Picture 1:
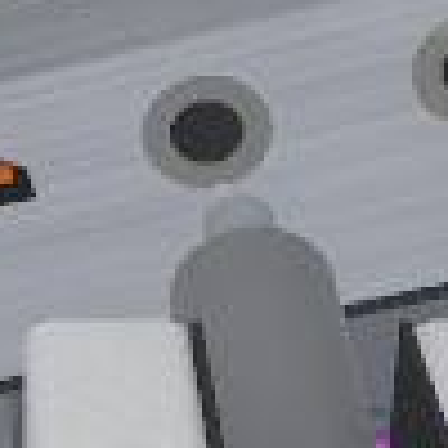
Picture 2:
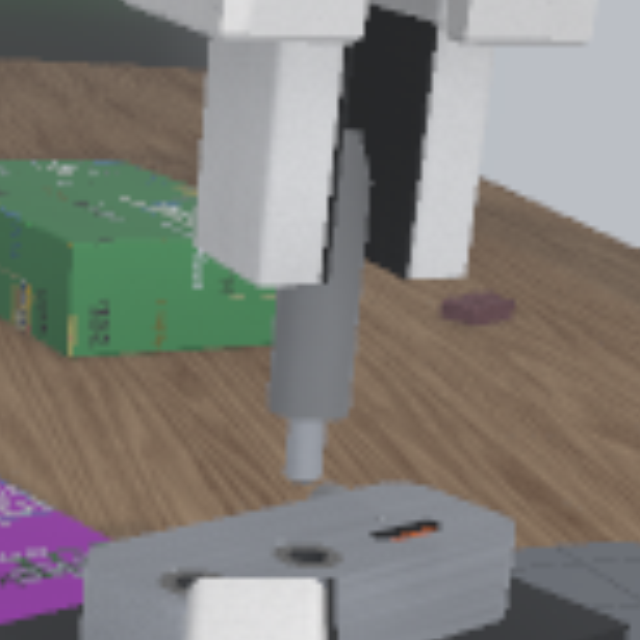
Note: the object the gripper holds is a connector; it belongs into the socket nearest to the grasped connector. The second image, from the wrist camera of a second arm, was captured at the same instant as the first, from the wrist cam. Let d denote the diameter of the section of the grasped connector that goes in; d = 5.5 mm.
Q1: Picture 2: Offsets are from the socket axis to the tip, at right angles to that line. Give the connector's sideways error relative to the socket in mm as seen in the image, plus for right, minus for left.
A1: -1.8 mm
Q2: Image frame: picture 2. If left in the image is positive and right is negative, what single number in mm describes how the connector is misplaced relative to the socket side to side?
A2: +1.8 mm
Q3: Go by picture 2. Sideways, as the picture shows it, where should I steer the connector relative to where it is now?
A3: Further right
